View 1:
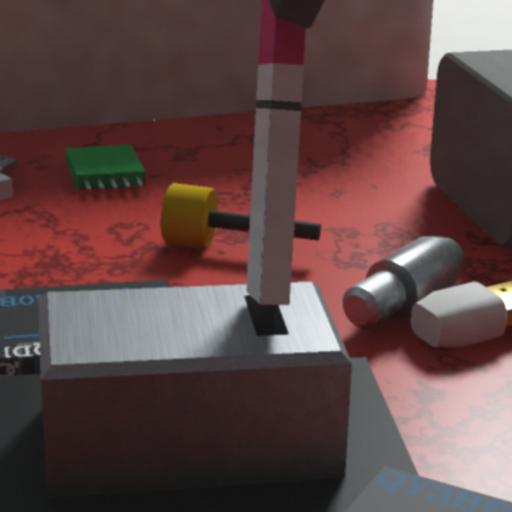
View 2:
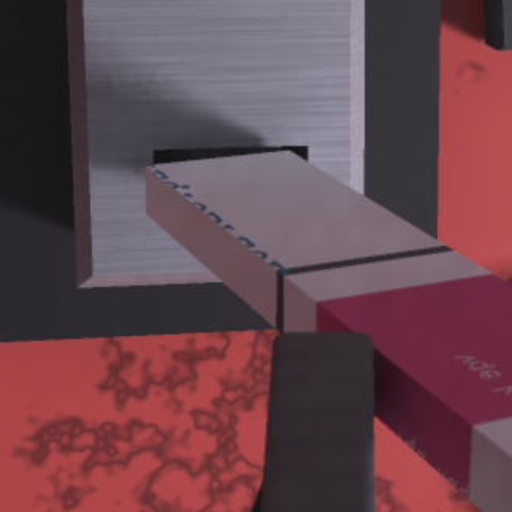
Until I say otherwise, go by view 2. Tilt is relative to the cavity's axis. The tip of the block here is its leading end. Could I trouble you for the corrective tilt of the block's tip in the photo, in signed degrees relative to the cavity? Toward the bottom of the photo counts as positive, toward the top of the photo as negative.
+5°

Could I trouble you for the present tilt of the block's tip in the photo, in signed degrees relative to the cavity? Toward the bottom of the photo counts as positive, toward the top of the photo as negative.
-5°

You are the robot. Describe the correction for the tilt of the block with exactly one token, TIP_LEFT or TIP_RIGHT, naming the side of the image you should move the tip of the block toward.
TIP_RIGHT

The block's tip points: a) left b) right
a

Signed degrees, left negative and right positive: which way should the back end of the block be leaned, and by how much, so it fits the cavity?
-18°

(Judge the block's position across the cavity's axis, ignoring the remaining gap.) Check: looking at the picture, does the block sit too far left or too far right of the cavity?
Too far left

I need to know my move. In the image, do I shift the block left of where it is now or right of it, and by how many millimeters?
Right of it, 1.6 mm

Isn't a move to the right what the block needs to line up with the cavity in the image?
Yes
